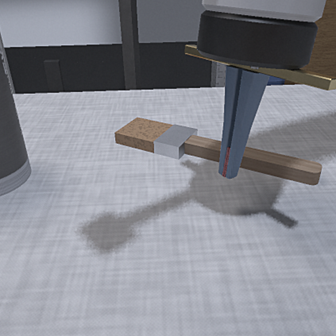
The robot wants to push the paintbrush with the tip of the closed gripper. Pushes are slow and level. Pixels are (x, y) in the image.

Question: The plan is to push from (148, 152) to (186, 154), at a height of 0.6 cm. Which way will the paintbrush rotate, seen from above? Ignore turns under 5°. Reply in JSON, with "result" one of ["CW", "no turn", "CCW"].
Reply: {"result": "no turn"}
